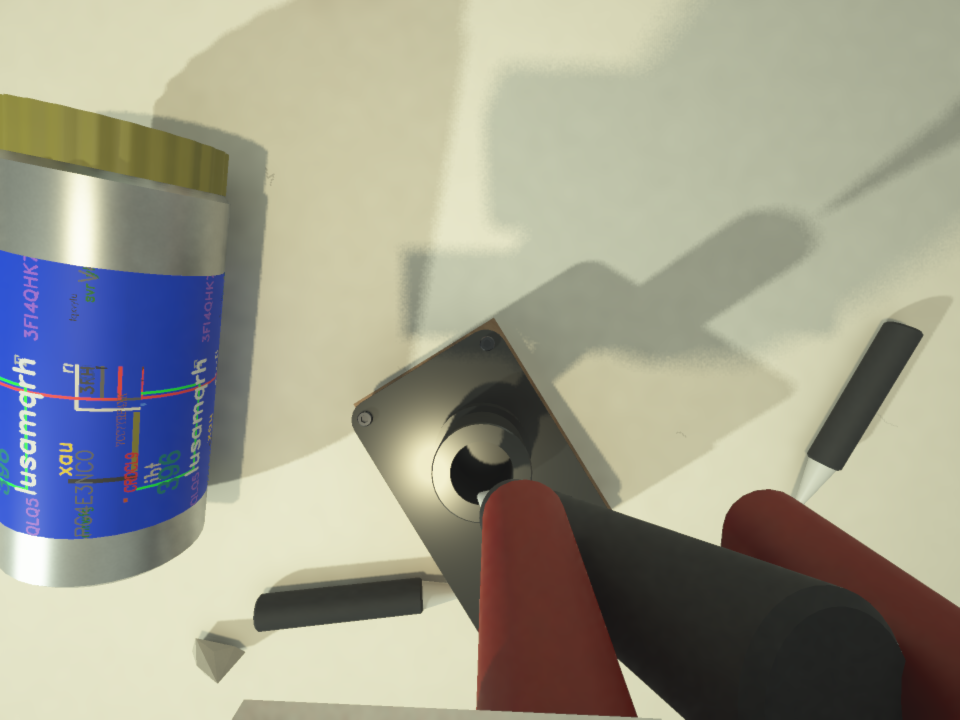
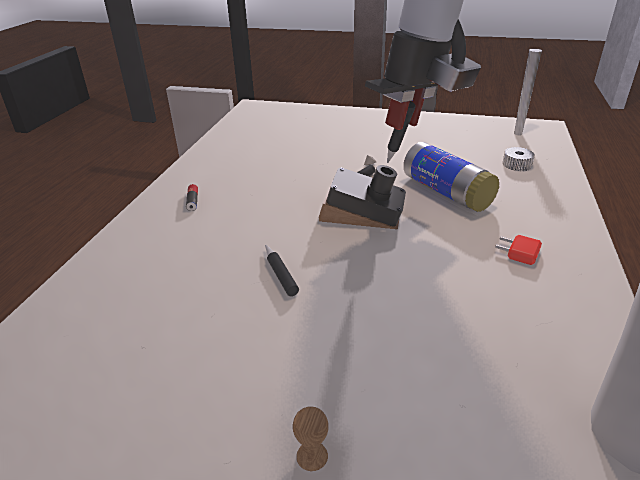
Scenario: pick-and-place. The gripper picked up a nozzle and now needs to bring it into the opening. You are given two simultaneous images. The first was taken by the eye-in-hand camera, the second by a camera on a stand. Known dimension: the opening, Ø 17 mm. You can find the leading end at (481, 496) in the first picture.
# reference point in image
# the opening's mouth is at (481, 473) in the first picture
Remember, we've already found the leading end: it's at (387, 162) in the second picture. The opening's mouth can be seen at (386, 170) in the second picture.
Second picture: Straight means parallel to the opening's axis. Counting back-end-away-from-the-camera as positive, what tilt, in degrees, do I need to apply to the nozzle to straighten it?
17.1 degrees
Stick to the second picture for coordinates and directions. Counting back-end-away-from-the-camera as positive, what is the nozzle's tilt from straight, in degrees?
-17.1 degrees
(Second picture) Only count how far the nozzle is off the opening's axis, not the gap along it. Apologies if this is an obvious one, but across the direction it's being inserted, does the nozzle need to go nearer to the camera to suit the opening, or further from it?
nearer
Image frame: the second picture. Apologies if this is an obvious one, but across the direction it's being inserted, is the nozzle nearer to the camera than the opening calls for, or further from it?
further
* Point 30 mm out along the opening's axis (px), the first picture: (480, 509)
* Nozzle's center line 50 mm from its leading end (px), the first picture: (568, 547)
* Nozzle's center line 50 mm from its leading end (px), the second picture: (399, 132)
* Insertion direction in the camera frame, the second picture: [-0.25, 0.77, 0.59]
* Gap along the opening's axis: 10.3 mm
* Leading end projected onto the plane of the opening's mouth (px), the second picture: (384, 169)
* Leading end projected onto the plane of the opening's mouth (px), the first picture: (482, 485)
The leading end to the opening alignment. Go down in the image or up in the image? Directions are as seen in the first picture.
Up
